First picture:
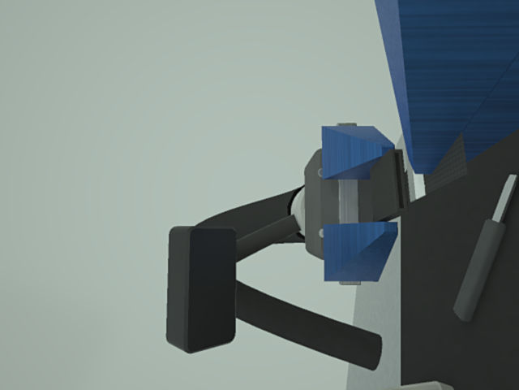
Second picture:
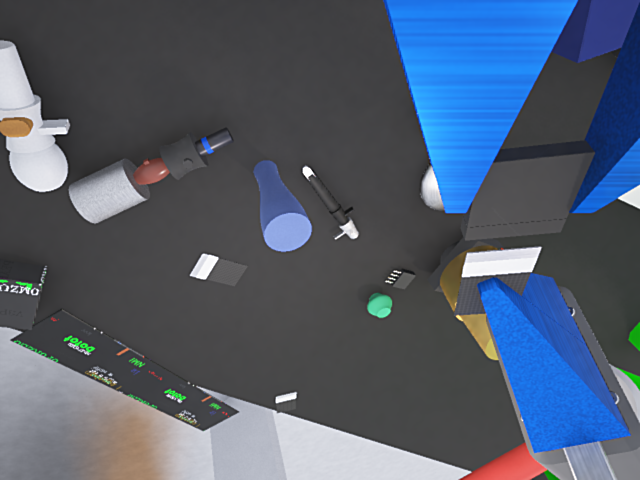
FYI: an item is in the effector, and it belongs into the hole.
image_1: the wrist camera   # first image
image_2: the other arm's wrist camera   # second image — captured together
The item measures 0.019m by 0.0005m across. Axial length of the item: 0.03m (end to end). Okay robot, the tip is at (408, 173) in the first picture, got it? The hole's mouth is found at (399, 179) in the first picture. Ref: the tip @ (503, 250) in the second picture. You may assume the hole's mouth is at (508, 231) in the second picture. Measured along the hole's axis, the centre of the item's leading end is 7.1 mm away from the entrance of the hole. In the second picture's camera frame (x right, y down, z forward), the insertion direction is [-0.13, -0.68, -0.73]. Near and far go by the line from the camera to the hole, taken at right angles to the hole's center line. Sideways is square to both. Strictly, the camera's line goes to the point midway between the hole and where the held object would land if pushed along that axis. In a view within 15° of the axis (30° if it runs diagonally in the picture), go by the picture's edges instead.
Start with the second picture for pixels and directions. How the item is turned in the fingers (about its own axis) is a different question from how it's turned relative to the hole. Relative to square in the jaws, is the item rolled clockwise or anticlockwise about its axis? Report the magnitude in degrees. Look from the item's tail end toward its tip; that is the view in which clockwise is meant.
0°
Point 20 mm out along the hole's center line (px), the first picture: (427, 160)
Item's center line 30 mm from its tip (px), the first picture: (460, 136)
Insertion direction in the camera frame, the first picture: [0.03, 0.23, 0.97]
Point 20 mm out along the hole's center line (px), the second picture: (494, 279)
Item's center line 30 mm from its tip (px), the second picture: (484, 312)
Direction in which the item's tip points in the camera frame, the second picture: [-0.13, -0.68, -0.73]
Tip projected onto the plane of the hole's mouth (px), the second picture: (509, 231)
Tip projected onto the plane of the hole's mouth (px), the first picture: (399, 179)
